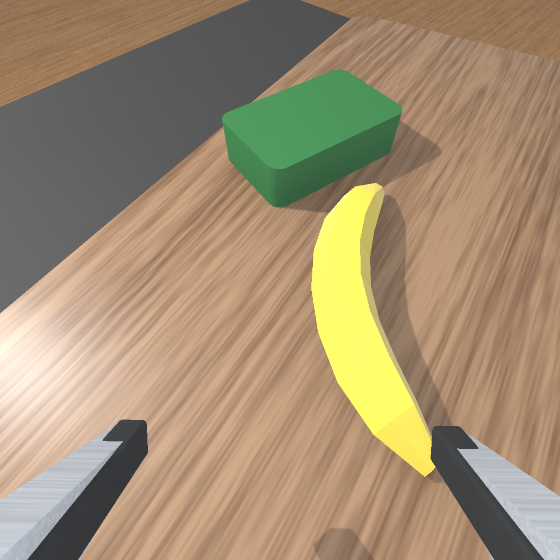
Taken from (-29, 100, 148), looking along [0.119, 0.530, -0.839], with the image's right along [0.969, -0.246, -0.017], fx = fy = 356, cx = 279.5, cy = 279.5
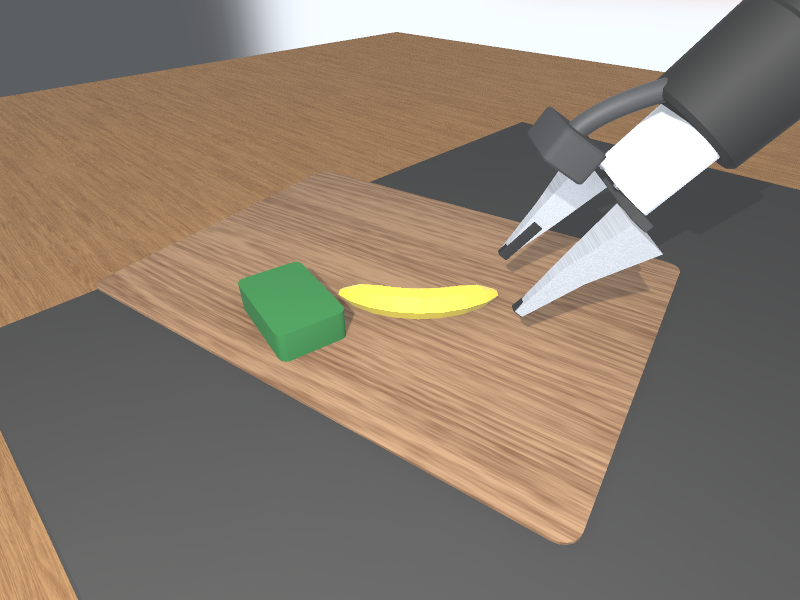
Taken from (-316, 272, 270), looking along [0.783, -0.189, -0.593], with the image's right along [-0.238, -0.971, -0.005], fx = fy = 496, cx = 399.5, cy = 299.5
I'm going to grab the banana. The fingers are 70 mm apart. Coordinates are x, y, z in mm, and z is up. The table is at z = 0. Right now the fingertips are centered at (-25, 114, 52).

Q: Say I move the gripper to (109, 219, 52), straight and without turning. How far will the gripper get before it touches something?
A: All the way

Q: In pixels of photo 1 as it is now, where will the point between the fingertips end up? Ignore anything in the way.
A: (514, 114)

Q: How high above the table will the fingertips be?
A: 52 mm

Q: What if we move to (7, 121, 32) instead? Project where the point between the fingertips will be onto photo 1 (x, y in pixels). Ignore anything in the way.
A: (379, 399)

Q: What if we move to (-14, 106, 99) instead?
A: (387, 423)

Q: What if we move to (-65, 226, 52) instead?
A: (119, 174)

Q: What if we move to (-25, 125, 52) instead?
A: (277, 397)
